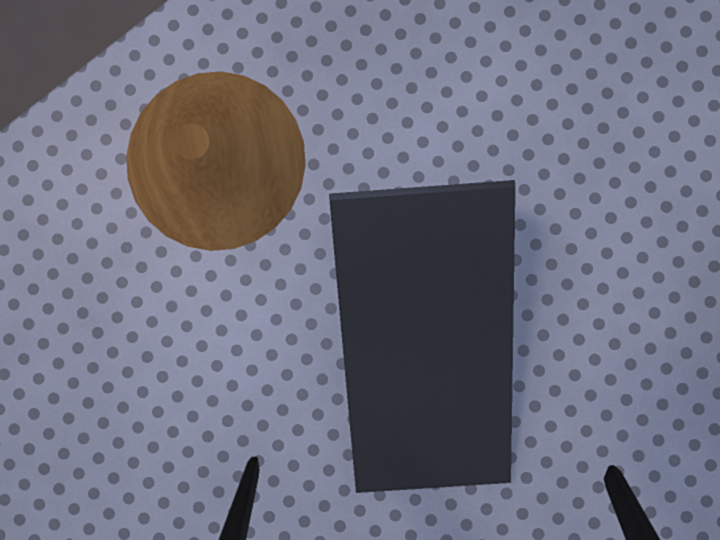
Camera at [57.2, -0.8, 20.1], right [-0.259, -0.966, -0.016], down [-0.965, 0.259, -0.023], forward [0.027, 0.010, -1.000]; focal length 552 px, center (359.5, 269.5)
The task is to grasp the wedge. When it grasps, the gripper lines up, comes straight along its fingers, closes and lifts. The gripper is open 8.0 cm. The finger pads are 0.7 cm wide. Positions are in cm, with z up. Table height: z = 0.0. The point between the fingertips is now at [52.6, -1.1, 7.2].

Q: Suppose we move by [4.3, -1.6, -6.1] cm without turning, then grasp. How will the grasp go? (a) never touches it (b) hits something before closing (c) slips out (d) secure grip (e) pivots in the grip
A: d

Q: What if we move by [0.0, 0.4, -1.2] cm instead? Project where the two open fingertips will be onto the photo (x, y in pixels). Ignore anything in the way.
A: [253, 451] and [570, 458]

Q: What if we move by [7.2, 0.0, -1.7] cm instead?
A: [203, 180] and [504, 185]

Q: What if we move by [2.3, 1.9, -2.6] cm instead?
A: [192, 369] and [477, 376]

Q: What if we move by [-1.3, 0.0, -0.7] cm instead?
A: [278, 507] and [607, 516]

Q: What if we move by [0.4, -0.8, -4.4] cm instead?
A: [307, 398] and [565, 404]

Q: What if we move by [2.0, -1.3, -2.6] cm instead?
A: [304, 350] and [591, 357]
